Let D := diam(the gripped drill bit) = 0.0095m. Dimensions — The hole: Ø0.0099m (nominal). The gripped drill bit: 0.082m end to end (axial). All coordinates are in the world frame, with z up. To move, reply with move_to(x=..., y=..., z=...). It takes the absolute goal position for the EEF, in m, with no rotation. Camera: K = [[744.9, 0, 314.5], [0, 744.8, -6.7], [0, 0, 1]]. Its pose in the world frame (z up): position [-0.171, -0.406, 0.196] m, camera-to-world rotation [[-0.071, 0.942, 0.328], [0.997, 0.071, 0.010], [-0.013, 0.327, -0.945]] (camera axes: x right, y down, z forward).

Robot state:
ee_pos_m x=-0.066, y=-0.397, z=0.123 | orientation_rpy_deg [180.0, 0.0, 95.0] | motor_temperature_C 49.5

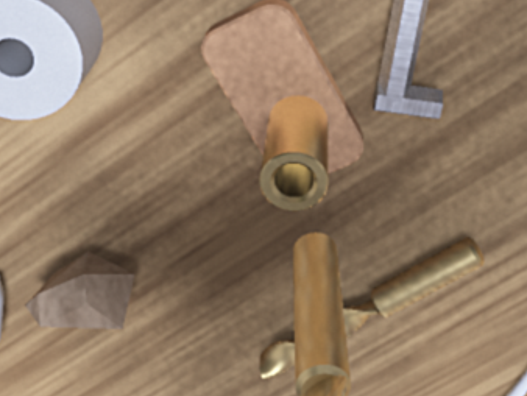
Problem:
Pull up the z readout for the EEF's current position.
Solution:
0.123
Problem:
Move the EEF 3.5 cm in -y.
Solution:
move_to(x=-0.066, y=-0.432, z=0.123)
